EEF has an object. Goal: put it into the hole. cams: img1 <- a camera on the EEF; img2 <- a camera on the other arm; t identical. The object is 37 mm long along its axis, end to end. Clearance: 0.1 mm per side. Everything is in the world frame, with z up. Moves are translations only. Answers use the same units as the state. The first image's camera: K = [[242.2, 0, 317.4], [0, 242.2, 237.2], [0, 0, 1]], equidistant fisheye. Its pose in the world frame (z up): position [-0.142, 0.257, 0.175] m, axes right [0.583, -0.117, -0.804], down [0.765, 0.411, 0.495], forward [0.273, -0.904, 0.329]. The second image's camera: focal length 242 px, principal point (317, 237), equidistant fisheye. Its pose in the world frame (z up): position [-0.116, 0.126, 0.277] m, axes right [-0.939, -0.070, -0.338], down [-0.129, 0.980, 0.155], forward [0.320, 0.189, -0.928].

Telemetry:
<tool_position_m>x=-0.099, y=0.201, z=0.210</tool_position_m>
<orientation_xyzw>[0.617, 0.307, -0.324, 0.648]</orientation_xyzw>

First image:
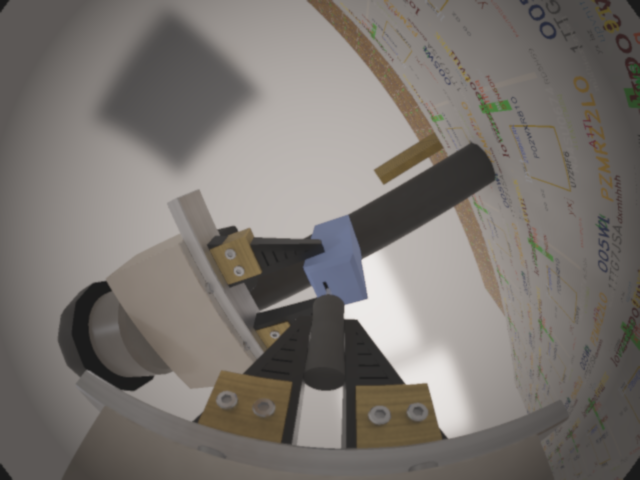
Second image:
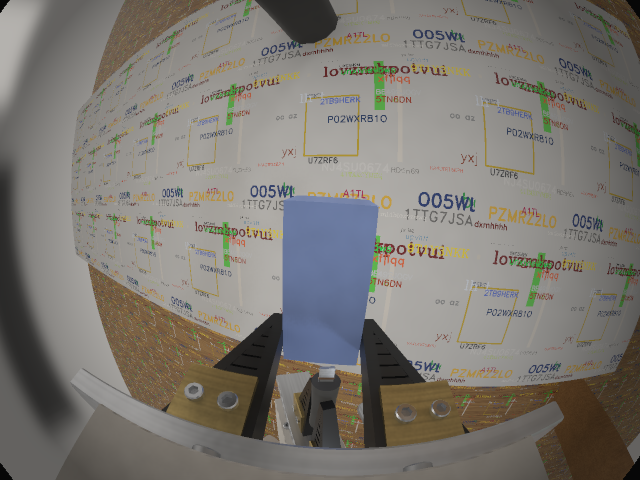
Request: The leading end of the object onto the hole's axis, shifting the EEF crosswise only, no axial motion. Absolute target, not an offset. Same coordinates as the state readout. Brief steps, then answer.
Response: Now at x=-0.099, y=0.201, z=0.210
Move by x=0.001, y=0.000, z=0.003
x: -0.099 + 0.001 = -0.098
y: 0.201 + 0.000 = 0.201
z: 0.210 + 0.003 = 0.213
Answer: x=-0.098, y=0.201, z=0.213
